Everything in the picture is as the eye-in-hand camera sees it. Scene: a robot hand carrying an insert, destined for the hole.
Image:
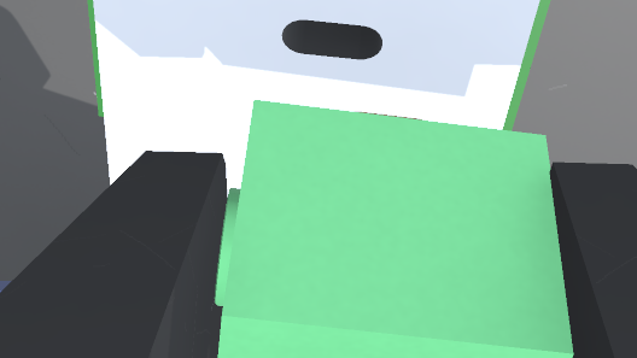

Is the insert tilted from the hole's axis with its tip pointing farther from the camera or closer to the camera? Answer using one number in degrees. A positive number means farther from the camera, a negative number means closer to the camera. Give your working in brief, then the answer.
If it were straight, the insert would be seen about 47° from end-on
It's seen about 47° from end-on
Its rear end leans 47 - 47 = 0°
Final answer: 0

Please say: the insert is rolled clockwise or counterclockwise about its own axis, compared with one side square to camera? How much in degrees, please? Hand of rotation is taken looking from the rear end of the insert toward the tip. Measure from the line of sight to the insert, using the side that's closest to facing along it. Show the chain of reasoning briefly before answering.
Across its tip, its midline runs from [338, 123] to [434, 135]
Square to the camera, that would run from [337, 128] to [434, 130]
So it's rolled about 9° clockwise
Final answer: 9° clockwise

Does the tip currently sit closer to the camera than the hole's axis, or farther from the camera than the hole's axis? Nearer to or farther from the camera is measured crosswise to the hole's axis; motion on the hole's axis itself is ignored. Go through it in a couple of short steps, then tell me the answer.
Tip at [386, 129], hole at [332, 40]
Gap along the axis ≈ 8.6 mm
Pushed straight in, it lands at [387, 63]
Its miss has a component of 20.7 px farther from the camera
Scale that way ≈ 7.75 px/mm
Offset = 20.7 / 7.75 = 2.7 mm
Final answer: farther

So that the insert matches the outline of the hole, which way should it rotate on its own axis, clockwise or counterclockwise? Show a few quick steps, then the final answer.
Across its tip, its midline runs from [338, 123] to [434, 135]
Matched to the hole, that would run from [338, 125] to [434, 134]
So it's rolled about 2° clockwise
Final answer: counterclockwise

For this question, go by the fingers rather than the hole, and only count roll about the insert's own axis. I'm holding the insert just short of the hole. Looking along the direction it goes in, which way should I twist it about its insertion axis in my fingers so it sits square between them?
Counterclockwise
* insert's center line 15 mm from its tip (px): [384, 270]
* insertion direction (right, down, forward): [0.05, -0.66, 0.75]
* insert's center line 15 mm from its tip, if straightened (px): [383, 269]
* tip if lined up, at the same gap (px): [326, 105]
